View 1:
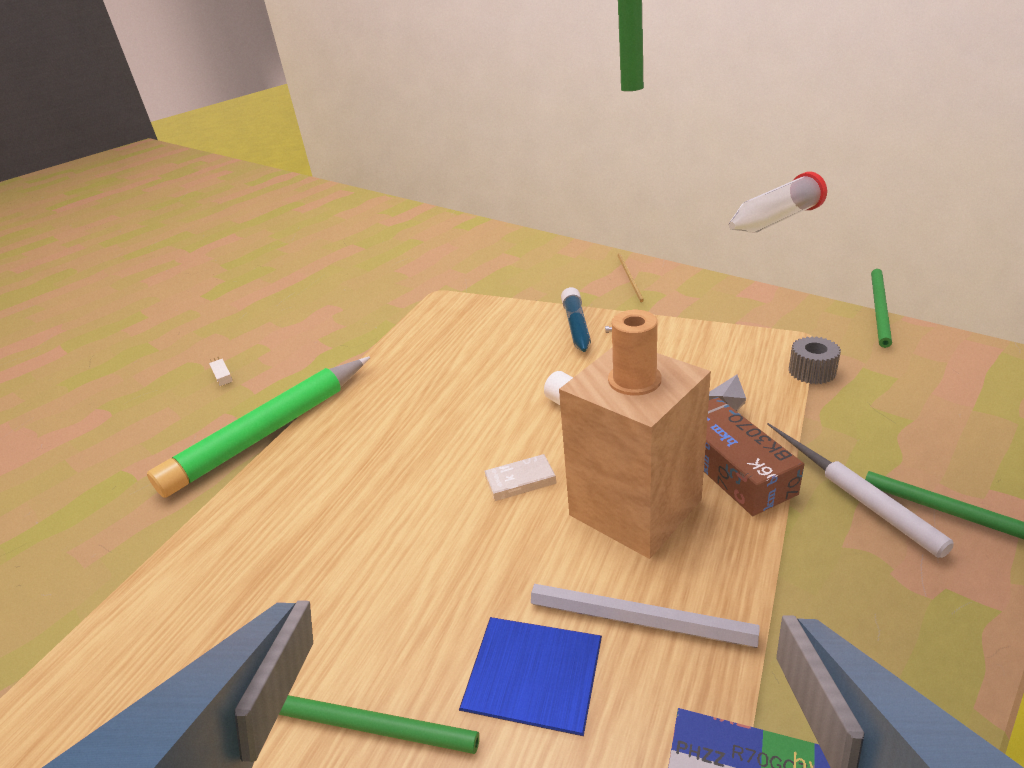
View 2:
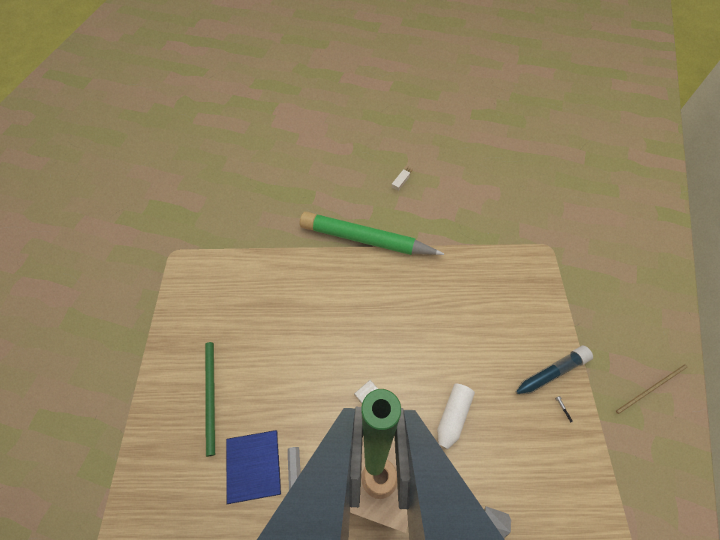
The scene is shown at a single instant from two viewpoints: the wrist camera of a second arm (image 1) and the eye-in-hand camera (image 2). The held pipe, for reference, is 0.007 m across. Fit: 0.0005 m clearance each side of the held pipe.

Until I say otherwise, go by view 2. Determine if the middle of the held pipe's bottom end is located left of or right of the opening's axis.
Left

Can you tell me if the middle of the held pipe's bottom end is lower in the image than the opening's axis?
Yes

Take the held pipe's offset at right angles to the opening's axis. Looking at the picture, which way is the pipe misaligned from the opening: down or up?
Down

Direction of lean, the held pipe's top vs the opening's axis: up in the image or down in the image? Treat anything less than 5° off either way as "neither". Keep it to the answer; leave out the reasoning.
neither
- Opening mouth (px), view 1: (634, 320)
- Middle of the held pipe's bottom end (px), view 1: (632, 88)
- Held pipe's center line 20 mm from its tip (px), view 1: (630, 16)
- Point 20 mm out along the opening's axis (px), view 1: (634, 272)
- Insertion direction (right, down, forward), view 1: [0.11, 0.81, 0.57]
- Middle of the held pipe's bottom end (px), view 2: (374, 464)
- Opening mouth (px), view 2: (380, 475)
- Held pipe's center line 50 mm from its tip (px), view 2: (377, 443)
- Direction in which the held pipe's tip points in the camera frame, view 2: [0.02, 0.51, 0.86]
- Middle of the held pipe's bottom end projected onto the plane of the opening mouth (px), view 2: (372, 477)
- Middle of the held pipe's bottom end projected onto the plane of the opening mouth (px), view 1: (633, 326)
